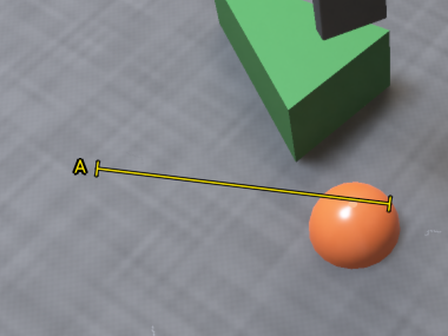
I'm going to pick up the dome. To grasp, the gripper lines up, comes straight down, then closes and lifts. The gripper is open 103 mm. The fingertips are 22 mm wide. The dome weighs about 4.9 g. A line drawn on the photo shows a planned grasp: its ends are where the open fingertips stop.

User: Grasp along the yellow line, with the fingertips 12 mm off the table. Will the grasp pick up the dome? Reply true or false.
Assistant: false
